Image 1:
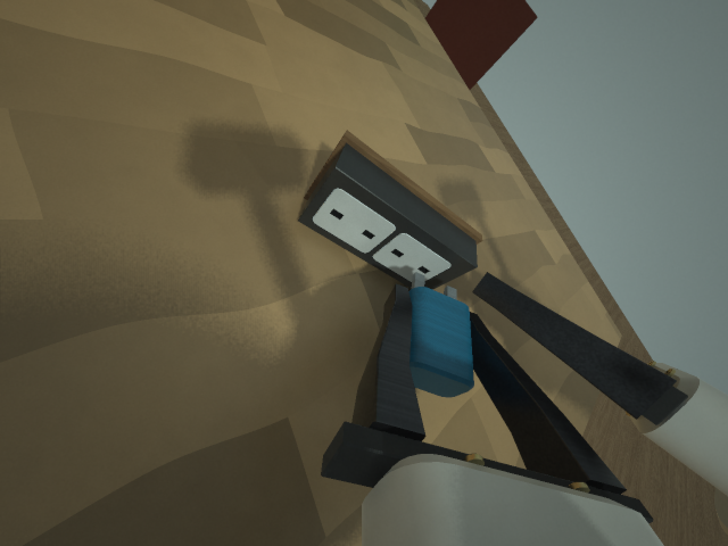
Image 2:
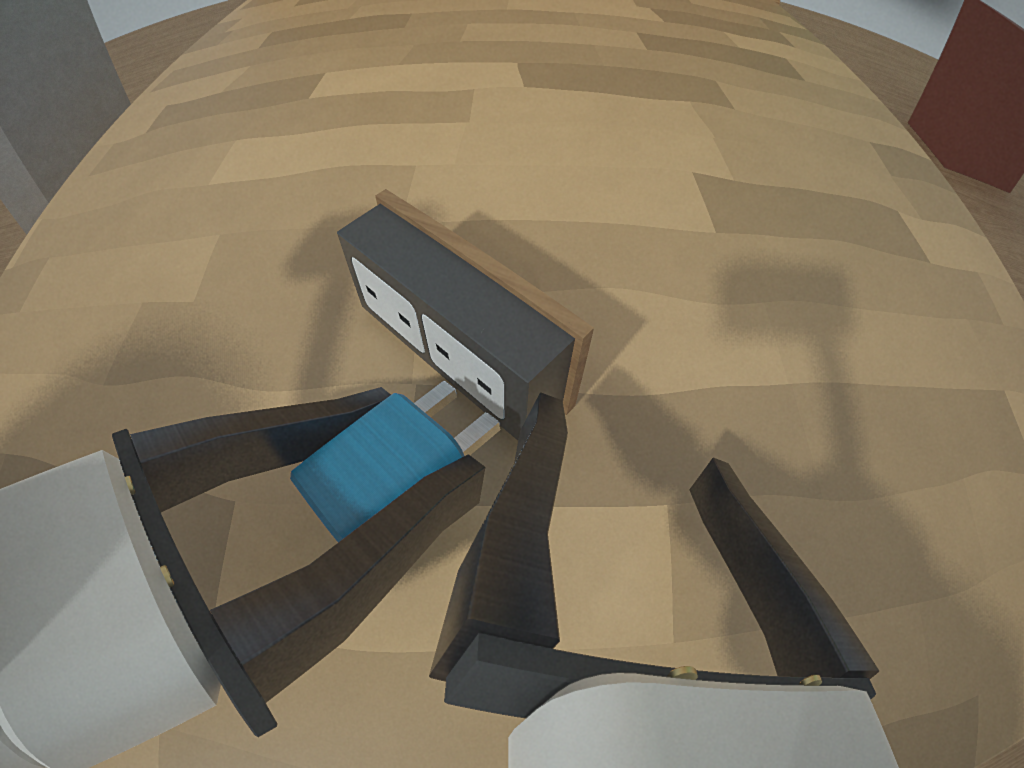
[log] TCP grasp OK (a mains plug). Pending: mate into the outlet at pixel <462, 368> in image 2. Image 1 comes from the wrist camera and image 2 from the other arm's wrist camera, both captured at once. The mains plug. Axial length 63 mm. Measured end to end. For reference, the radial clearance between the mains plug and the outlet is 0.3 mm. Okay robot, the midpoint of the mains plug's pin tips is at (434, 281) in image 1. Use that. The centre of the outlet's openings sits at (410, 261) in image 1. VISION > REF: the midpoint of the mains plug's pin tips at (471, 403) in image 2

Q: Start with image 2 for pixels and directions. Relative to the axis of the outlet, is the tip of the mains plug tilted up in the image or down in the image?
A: Down
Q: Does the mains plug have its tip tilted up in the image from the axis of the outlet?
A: No
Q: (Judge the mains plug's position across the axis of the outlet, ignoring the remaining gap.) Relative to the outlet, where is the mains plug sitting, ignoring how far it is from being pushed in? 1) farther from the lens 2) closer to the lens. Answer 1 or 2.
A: 2
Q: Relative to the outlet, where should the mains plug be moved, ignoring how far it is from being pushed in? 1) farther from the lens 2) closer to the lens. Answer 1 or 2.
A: 1
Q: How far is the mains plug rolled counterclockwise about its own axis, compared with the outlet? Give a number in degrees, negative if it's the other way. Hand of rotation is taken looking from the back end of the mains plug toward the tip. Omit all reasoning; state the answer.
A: +13
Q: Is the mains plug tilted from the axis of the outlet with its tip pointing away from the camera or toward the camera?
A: Away
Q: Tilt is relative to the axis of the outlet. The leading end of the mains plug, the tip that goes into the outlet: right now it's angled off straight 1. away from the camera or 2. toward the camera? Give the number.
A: 1
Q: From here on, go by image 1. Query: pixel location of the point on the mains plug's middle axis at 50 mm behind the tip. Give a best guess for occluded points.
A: (432, 357)
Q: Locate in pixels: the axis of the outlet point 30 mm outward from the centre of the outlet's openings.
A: (405, 301)
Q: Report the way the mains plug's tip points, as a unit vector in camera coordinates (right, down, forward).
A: [0.19, -0.73, 0.65]
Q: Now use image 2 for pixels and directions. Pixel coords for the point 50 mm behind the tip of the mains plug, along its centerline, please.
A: (354, 497)
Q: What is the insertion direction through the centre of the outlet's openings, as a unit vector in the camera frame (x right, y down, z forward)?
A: [0.68, -0.63, 0.38]
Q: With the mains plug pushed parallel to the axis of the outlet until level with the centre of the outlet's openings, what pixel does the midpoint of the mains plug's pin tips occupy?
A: (492, 384)
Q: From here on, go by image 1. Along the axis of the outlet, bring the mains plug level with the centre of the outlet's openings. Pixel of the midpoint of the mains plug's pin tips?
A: (435, 269)
